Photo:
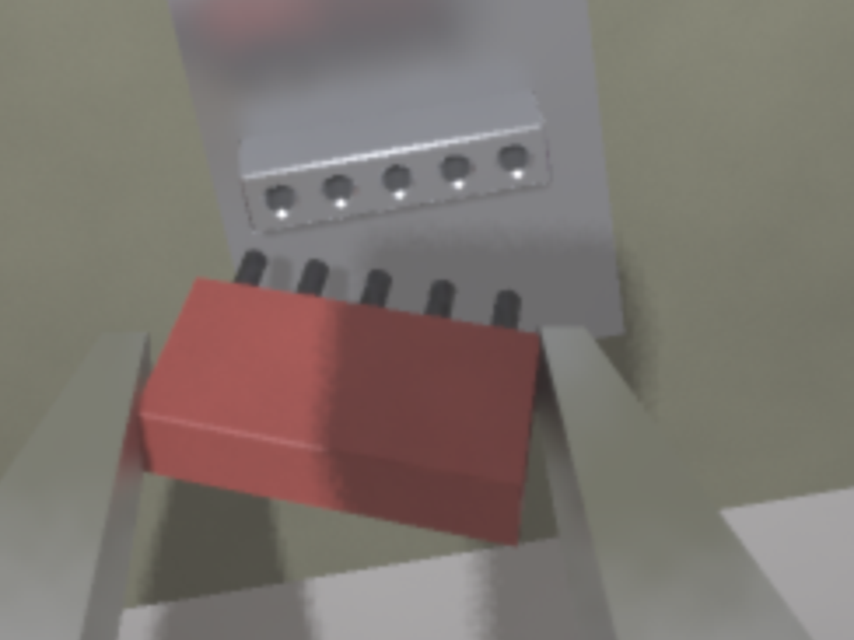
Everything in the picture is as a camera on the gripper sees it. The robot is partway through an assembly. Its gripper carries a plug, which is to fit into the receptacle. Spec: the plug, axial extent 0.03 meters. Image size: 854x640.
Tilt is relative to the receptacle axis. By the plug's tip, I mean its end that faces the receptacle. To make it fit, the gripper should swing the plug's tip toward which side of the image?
Left
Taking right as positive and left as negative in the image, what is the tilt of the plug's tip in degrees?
17°
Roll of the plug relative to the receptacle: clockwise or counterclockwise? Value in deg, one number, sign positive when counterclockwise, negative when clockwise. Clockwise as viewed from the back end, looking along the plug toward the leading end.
-9
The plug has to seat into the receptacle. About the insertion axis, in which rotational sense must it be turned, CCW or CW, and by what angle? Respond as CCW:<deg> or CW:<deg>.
CCW:9
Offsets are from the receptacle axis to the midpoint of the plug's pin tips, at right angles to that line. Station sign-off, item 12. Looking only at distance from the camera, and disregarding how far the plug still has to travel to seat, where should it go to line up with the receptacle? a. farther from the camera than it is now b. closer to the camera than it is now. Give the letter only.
b
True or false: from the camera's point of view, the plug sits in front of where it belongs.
False
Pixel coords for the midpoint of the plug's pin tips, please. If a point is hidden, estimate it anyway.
[379, 278]
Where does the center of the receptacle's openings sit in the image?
[397, 180]
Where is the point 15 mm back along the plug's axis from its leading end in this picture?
[352, 371]
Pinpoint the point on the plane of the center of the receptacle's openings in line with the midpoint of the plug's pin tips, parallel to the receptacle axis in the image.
[370, 199]
